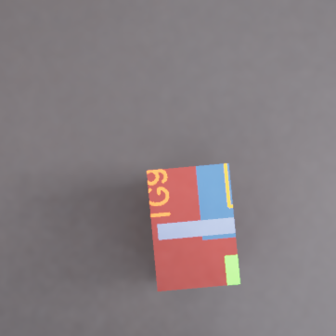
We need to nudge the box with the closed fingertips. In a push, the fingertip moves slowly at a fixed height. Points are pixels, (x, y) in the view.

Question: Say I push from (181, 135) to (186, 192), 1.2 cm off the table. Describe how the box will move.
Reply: It slides along with almost no turn.
